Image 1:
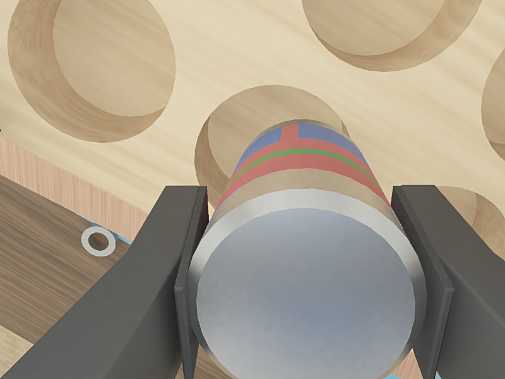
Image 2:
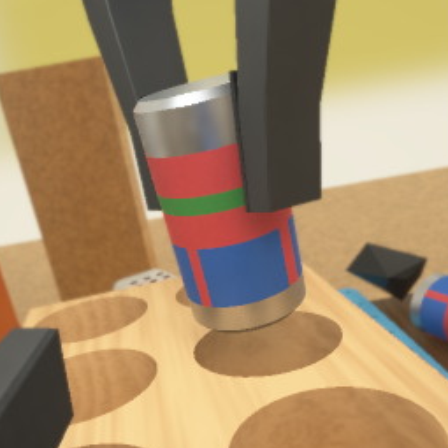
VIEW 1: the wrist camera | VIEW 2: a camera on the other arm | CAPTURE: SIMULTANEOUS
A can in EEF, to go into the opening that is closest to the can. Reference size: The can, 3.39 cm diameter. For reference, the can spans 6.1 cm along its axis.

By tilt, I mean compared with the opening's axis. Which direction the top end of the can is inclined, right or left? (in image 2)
It is inclined to the left.
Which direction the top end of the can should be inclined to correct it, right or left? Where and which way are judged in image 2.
It should be inclined to the right.
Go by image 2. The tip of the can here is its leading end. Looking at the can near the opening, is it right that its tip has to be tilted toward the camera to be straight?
Yes
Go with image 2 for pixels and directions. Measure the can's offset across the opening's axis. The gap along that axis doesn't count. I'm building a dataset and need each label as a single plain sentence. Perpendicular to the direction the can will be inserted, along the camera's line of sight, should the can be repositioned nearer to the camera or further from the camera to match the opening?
It should be repositioned nearer to the camera.
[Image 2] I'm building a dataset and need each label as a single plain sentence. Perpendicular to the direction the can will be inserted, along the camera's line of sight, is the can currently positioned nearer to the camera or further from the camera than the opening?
It is positioned further from the camera.
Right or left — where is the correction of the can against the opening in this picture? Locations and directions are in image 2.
Right
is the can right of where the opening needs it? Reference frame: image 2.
no
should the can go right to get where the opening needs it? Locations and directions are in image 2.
yes
